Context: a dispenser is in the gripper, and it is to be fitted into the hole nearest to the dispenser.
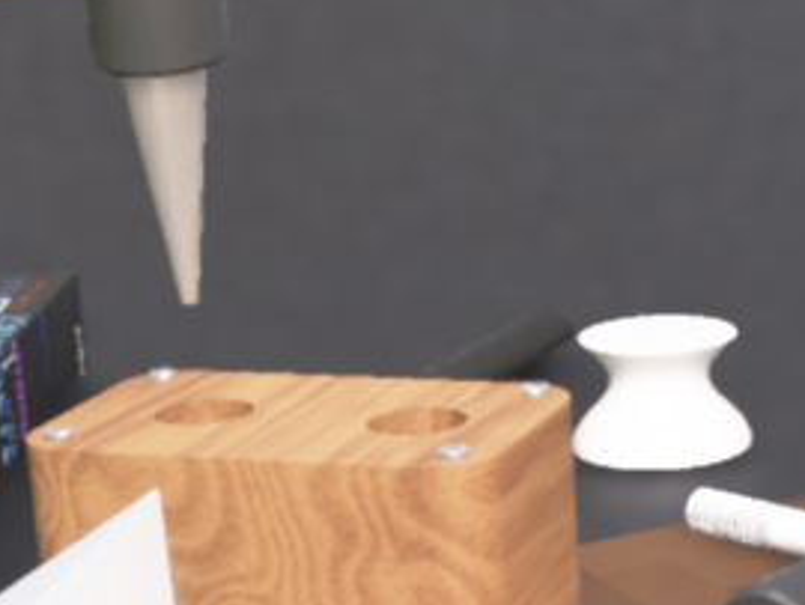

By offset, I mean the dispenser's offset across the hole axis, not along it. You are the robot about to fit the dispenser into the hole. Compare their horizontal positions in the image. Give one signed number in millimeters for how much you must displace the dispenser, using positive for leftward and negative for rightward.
-1 mm

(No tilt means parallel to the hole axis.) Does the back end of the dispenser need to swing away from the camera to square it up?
Yes

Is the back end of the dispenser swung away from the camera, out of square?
No
